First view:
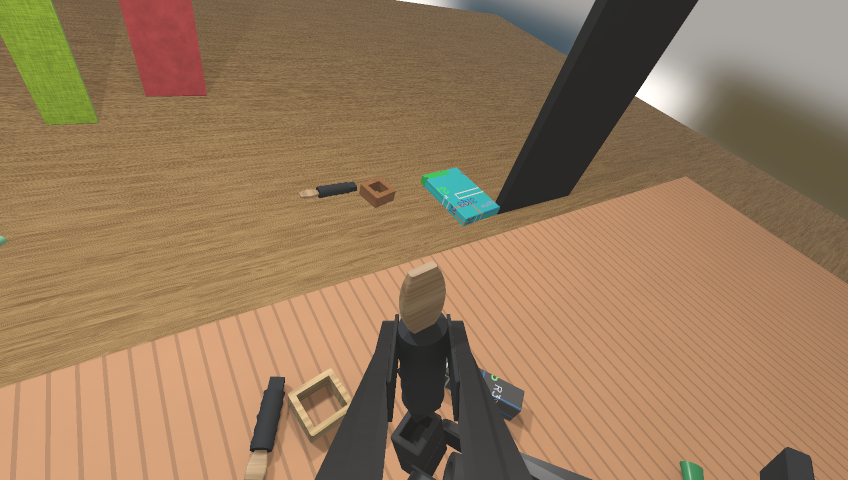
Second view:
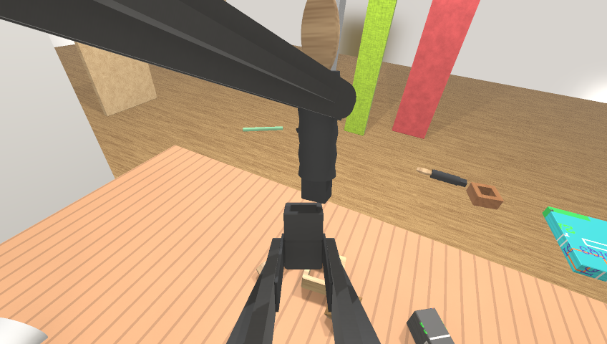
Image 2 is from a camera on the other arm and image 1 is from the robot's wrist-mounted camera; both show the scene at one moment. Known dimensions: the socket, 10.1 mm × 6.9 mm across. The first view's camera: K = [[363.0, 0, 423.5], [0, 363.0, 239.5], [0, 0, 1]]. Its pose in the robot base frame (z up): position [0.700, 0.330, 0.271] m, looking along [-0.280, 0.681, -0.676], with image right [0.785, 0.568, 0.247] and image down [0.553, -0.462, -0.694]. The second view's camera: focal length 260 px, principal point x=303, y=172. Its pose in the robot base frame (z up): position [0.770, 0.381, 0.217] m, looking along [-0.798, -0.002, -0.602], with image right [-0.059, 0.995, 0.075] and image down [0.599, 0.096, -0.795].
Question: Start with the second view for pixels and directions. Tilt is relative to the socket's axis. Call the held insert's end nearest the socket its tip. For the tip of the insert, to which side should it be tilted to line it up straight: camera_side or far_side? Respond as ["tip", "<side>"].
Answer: ["tip", "camera_side"]
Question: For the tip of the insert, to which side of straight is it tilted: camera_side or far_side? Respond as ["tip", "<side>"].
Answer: ["tip", "far_side"]
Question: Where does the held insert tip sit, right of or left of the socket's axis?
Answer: right
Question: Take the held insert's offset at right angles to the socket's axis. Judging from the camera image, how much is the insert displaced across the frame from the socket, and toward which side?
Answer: 5.0 mm toward the right
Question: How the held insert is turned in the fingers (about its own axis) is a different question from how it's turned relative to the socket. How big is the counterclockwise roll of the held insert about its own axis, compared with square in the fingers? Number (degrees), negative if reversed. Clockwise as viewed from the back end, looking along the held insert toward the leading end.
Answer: 31
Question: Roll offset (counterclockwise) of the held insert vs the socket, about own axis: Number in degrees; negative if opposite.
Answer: -26
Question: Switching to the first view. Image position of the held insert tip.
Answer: x=423, y=407
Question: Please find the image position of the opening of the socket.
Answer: x=416, y=426
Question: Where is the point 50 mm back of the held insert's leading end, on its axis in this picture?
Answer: x=422, y=313
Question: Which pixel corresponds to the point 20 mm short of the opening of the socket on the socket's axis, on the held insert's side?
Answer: x=407, y=392
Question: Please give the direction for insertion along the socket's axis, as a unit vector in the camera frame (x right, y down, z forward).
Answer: [0.12, 0.81, 0.58]
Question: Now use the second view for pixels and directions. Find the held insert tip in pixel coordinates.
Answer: x=316, y=197
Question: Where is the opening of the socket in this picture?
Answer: x=303, y=207
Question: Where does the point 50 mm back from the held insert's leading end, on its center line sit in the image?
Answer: x=319, y=53
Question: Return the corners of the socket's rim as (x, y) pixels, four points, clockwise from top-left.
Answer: x=290, y=204, x=316, y=204, x=317, y=211, x=289, y=211
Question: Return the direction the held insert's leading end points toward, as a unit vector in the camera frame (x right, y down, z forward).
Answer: [0.00, 0.92, 0.39]
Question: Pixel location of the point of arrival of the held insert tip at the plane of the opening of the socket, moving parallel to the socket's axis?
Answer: x=316, y=207
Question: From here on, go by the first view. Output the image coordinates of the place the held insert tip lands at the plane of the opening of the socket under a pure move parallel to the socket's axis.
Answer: x=424, y=414
